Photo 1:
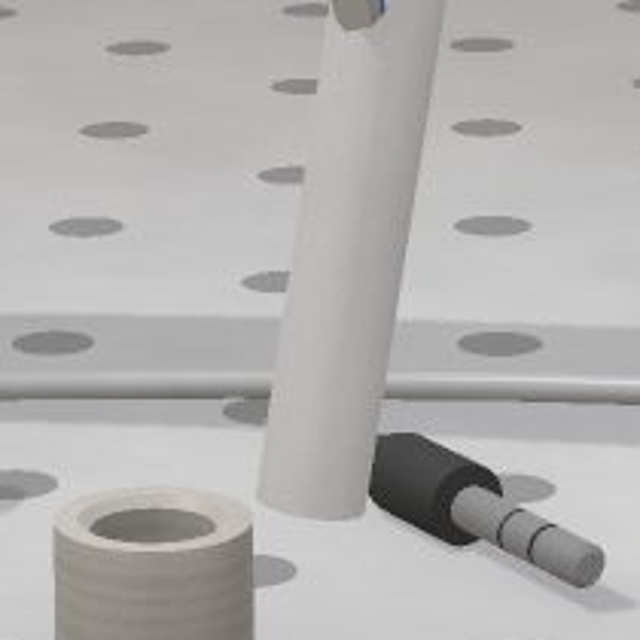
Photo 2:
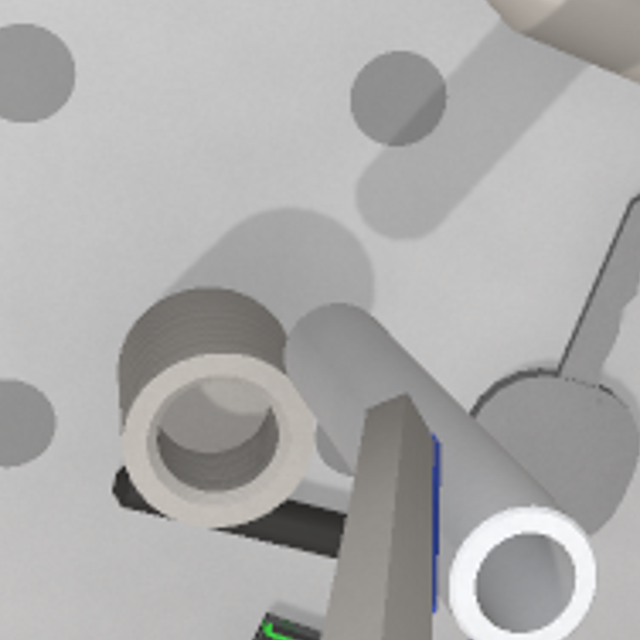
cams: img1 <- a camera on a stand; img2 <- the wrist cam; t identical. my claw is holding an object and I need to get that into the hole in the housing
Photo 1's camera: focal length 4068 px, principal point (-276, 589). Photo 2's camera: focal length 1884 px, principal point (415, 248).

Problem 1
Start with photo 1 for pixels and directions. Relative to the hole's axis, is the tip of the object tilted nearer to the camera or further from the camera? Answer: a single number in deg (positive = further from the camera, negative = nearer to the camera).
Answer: -3.7
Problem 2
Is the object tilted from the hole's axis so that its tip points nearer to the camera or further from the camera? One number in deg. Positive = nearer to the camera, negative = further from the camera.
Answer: 3.7
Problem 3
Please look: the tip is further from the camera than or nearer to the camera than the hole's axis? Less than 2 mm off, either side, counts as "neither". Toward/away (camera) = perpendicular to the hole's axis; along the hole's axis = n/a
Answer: neither
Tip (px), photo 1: (310, 504)
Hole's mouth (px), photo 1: (153, 518)
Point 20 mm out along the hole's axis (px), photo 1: (151, 368)
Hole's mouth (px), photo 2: (219, 441)
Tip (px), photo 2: (336, 354)
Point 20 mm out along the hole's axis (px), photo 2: (231, 509)
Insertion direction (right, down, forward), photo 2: [-0.17, -0.33, 0.93]
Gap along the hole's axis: 2 mm
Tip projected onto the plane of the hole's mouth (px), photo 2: (334, 348)
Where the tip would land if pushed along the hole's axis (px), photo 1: (310, 520)
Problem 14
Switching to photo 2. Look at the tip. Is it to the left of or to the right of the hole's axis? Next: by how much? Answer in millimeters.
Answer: Right, 18 mm
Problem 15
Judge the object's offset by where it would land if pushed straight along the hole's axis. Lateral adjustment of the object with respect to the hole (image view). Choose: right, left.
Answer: Left
